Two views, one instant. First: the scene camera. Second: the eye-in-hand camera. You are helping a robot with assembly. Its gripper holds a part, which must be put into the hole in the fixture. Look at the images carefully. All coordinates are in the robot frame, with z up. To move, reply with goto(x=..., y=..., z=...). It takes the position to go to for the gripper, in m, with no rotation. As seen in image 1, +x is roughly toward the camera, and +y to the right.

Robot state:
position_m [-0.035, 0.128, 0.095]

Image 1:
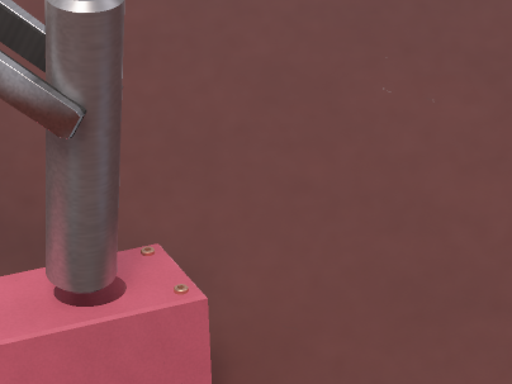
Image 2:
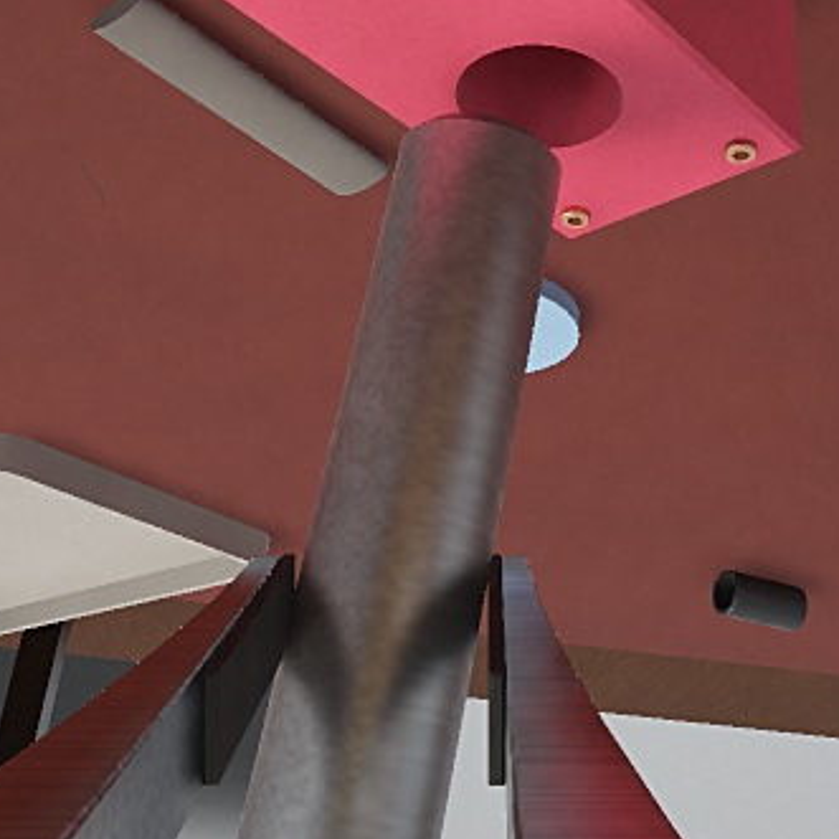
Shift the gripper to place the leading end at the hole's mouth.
goto(x=-0.041, y=0.130, z=0.088)
